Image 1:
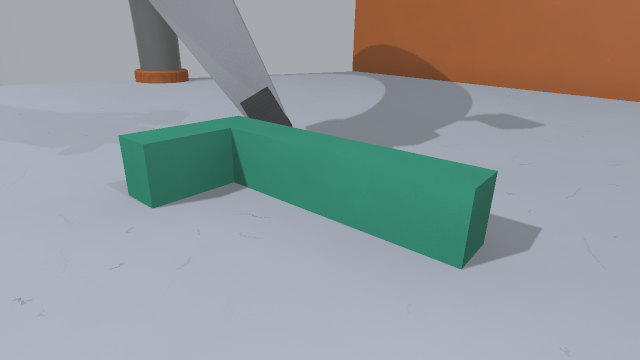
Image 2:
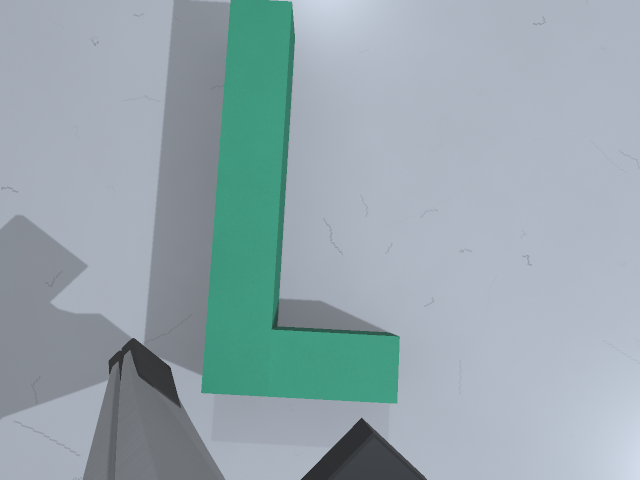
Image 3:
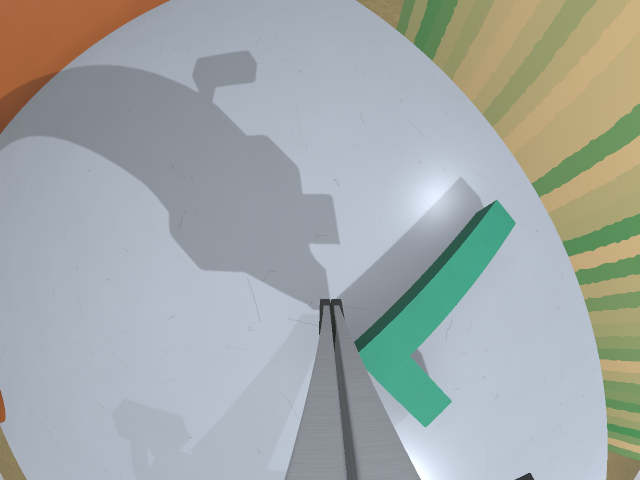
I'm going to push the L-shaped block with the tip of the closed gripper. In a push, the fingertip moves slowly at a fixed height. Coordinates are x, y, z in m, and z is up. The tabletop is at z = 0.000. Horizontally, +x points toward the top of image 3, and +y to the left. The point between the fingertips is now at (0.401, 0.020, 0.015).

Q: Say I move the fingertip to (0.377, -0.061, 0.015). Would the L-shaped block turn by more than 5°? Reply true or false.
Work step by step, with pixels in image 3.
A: The push goes from (330, 313) to (450, 341).
In image 3, it goes mostly right.
The center of mass is at (435, 309).
The push's line passes below the center of mass.
Pushing right, below the center of mass, turns it counterclockwise.
Answer: true

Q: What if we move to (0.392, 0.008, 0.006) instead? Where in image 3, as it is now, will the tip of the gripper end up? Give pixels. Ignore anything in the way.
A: (347, 326)

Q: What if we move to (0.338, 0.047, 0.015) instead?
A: (287, 407)

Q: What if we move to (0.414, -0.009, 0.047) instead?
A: (391, 287)

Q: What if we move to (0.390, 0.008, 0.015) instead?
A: (349, 330)

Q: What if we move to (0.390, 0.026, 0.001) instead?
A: (320, 328)
